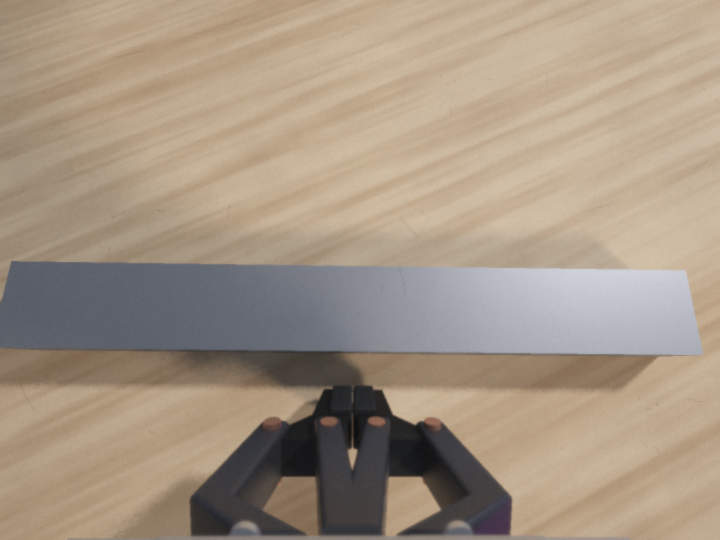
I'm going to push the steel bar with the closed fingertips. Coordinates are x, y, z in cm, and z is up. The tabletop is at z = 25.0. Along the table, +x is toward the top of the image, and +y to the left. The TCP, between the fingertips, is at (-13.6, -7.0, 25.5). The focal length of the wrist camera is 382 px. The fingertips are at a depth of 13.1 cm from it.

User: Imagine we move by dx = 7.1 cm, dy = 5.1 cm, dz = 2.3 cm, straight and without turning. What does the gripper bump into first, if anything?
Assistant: The steel bar
